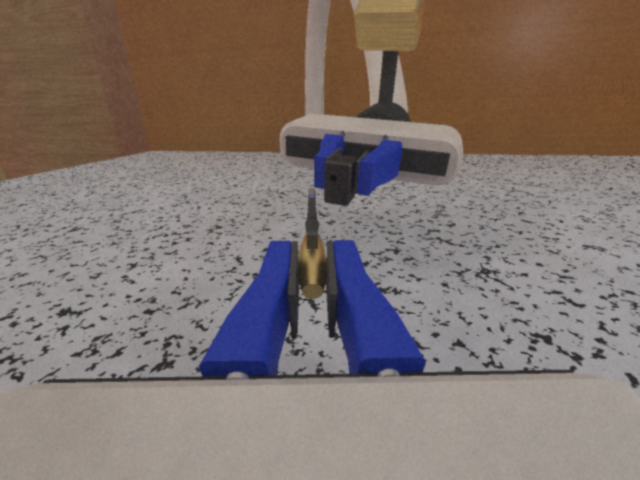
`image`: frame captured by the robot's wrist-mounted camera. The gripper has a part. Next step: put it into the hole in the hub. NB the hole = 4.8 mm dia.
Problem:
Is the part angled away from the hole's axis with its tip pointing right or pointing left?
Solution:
Left
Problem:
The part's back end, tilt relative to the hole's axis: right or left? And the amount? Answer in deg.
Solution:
21° right
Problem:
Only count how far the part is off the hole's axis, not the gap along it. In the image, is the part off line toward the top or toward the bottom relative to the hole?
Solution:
Toward the top
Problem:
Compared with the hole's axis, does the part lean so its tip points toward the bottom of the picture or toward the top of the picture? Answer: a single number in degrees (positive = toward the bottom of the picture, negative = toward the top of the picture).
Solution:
-6
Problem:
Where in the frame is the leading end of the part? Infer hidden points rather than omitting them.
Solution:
x=311, y=191
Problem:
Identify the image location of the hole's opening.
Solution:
x=333, y=178
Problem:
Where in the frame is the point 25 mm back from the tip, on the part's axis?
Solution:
x=312, y=214
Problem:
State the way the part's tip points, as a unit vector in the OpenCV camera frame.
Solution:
[-0.02, -0.59, 0.81]
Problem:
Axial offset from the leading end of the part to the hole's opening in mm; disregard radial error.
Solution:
29 mm
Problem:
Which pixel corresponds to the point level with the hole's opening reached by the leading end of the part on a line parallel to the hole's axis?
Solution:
x=328, y=175
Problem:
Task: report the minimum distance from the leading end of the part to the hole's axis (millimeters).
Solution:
4
